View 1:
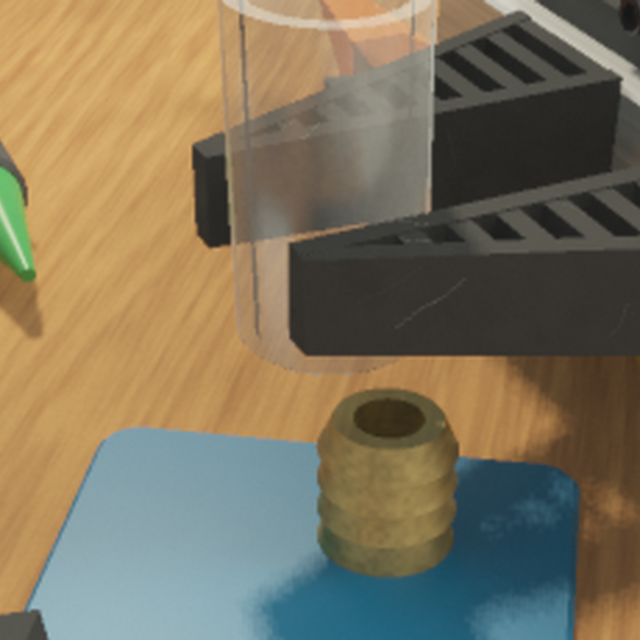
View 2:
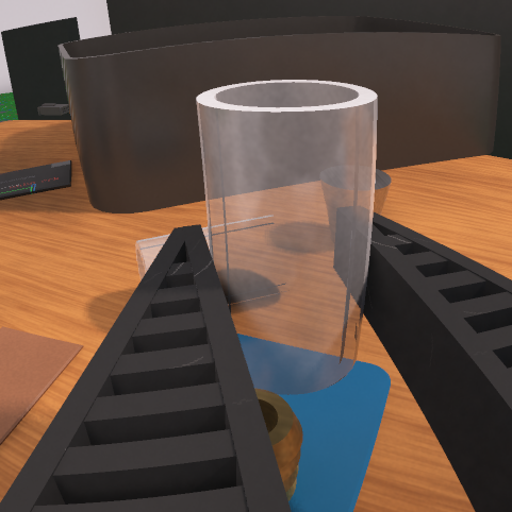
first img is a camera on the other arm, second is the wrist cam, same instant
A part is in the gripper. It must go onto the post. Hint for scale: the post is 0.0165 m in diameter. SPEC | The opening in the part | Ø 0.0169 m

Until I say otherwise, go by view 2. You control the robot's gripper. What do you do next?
Move the part 5 mm to the left and 6 mm toward the viewer. Then push it straight on.
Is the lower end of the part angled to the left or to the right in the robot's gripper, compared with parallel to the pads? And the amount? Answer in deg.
0 degrees
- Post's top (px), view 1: [389, 418]
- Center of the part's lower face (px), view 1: [331, 325]
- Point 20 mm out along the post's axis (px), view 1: [394, 256]
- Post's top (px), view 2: [251, 417]
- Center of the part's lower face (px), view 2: [287, 346]
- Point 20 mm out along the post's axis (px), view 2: [251, 310]
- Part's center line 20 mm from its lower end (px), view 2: [289, 222]
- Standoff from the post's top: 9 mm
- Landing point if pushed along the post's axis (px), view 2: [284, 392]
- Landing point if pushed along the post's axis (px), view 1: [331, 398]
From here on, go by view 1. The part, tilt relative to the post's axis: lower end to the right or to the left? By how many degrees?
1 degree right
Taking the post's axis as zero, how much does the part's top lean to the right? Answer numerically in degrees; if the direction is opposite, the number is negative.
-1
